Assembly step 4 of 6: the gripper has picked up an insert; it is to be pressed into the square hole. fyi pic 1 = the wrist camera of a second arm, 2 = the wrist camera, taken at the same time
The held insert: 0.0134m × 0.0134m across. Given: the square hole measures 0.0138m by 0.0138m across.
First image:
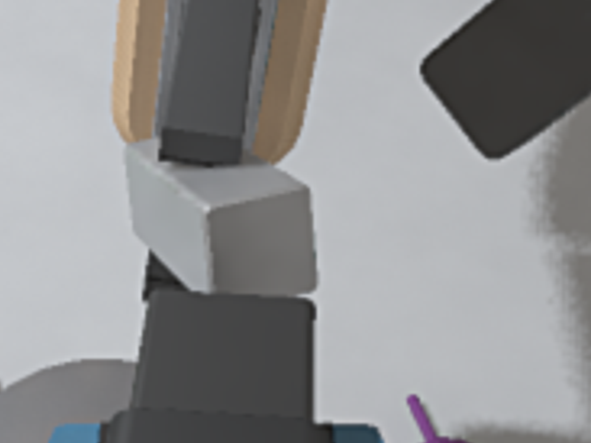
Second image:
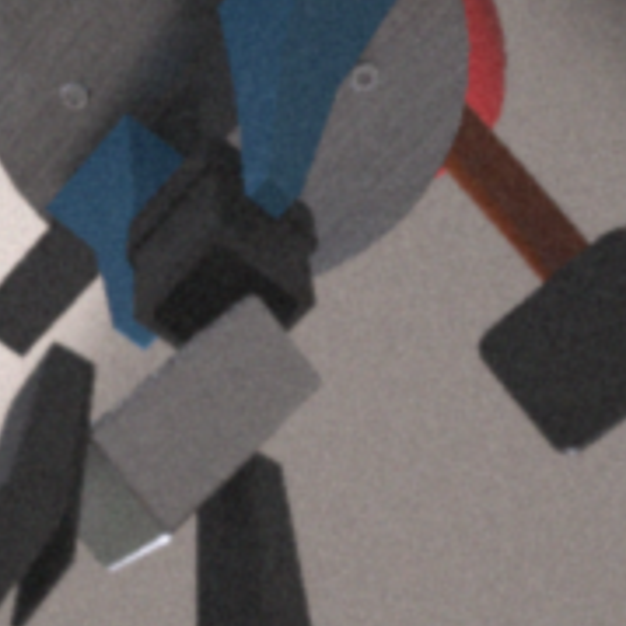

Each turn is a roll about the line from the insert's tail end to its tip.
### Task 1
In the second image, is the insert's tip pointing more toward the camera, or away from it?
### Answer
Away
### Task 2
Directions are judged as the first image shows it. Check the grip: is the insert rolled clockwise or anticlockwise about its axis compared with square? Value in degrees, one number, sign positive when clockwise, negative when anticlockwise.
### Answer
-3
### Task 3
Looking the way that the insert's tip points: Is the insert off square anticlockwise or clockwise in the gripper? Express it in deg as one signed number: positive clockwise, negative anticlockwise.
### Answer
3
